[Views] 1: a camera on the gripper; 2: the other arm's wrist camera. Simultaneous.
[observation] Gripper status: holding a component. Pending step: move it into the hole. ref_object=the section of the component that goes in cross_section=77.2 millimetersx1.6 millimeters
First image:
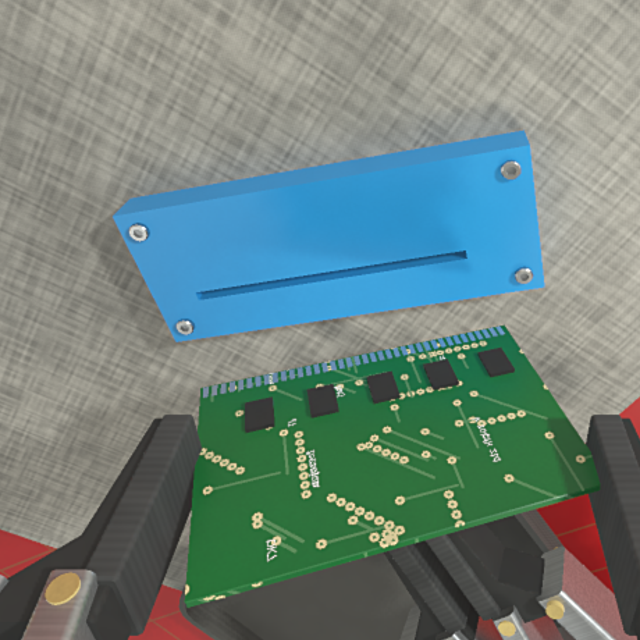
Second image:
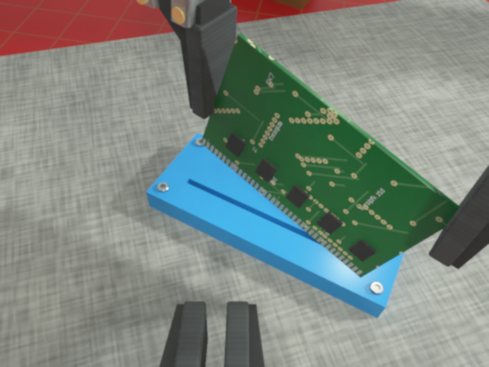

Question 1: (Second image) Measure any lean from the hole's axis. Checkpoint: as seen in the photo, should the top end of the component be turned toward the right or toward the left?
left

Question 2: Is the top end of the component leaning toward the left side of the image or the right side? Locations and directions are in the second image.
Right side

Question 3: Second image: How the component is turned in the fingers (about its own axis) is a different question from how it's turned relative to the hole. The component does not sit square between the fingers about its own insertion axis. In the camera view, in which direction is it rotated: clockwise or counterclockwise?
Counterclockwise

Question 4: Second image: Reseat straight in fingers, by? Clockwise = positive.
+2°

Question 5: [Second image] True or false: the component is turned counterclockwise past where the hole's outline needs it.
False

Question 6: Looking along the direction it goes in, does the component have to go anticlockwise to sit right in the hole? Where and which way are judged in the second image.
Yes

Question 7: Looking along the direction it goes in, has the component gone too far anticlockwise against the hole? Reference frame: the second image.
No

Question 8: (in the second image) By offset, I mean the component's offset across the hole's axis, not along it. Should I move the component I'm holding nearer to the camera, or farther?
I should move it farther.

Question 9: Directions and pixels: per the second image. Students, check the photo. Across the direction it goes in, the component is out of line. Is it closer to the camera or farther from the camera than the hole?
Closer

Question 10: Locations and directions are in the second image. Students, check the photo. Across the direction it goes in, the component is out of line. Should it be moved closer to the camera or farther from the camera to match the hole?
Farther

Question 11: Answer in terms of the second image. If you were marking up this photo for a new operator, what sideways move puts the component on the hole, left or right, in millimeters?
Left, 5.8 mm

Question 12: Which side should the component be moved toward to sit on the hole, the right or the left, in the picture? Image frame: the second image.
left

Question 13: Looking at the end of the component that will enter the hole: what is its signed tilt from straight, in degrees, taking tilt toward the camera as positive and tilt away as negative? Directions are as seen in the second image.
-6°

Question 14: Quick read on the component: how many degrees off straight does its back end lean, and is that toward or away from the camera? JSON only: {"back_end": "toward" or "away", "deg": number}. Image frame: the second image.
{"back_end": "toward", "deg": 6}

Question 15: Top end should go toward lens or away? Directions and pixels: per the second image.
away
